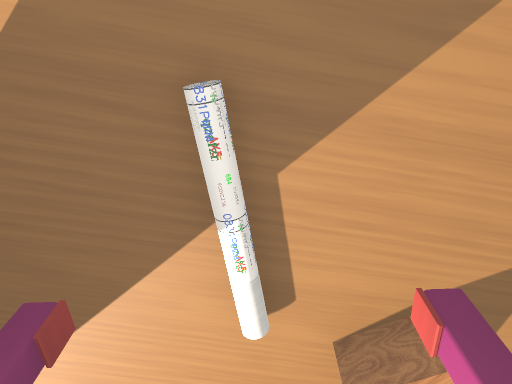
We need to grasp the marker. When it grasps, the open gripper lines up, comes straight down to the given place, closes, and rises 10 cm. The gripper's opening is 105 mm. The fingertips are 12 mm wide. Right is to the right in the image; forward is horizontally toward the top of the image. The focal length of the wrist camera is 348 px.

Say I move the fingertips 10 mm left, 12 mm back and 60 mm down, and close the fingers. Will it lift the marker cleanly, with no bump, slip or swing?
No.
